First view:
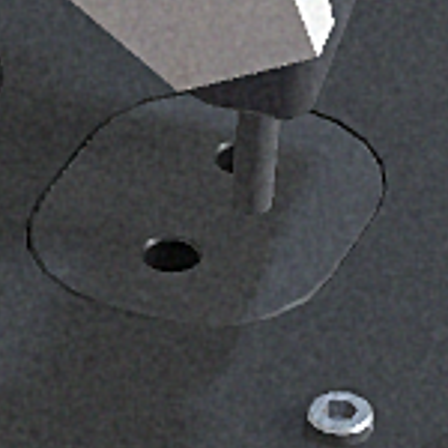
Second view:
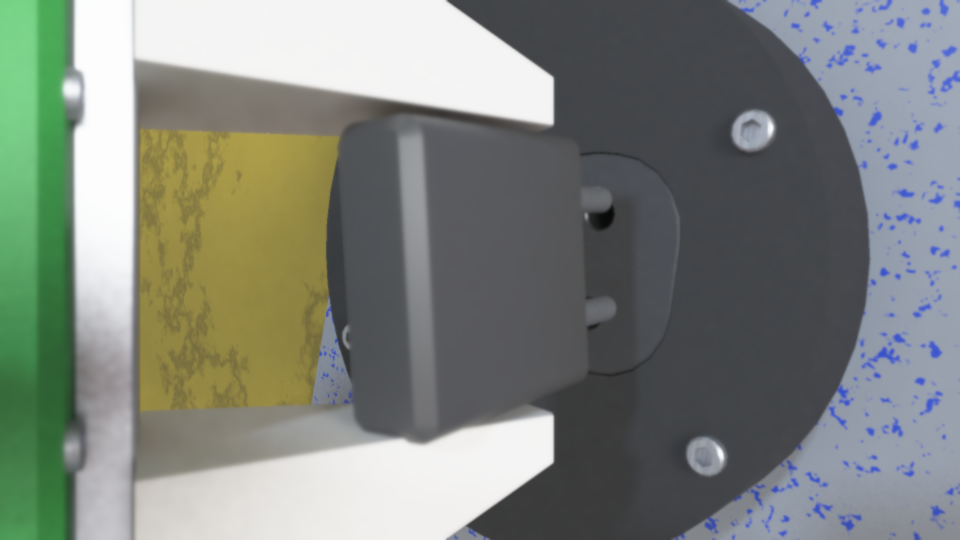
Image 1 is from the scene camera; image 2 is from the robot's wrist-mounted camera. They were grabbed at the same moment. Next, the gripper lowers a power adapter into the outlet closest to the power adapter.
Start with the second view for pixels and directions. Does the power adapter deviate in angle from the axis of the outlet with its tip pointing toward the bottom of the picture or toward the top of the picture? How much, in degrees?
Up, 2.5 degrees
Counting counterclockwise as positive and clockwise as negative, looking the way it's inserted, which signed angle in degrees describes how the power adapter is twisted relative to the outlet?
9.2°
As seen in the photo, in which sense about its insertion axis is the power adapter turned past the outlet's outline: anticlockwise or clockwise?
anticlockwise
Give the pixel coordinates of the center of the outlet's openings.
(593, 264)
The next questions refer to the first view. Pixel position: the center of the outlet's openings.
(207, 204)
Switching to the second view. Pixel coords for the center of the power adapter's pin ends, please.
(604, 253)
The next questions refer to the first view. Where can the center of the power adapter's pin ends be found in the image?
(272, 150)
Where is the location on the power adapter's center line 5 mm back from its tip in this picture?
(276, 112)
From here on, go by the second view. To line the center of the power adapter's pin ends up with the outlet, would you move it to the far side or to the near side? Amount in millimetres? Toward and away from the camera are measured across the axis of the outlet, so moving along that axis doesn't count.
Far side, 6 mm
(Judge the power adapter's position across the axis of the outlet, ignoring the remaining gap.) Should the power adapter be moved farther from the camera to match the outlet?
Yes
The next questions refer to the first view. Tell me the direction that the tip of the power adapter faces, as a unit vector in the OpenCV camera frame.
[-0.09, 0.71, 0.70]
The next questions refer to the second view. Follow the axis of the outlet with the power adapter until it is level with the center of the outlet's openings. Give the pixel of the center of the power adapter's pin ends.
(623, 253)
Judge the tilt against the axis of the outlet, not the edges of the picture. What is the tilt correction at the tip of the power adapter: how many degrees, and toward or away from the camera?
3.5° toward the camera
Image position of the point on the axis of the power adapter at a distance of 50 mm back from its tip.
(413, 278)
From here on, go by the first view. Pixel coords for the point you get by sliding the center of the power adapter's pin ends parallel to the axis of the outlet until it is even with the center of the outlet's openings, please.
(271, 204)
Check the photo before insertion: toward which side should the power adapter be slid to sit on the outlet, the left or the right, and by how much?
The left, 7 mm
